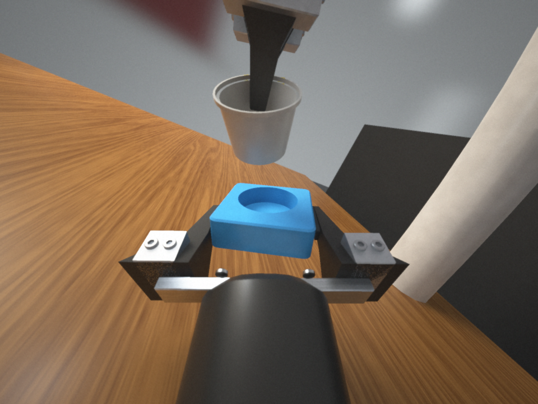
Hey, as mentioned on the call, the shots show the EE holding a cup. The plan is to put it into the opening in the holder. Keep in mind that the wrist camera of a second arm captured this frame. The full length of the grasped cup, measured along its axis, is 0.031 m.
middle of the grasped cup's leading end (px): [259, 147]
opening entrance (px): [268, 198]
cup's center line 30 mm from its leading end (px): [257, 93]
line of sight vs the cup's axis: 53.8°
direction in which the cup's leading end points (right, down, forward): [-0.01, 0.62, 0.79]
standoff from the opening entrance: 31 mm
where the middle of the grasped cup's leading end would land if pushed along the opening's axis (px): [258, 195]
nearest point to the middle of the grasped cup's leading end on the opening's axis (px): [270, 149]

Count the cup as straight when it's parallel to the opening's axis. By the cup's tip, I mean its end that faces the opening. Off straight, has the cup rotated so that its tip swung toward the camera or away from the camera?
Away from the camera

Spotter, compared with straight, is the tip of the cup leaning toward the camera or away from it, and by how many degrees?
Away from the camera, 25.8°

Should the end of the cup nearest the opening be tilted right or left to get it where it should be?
left

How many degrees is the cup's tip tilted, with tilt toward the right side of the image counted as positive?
2.2°
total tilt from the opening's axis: 25.8°
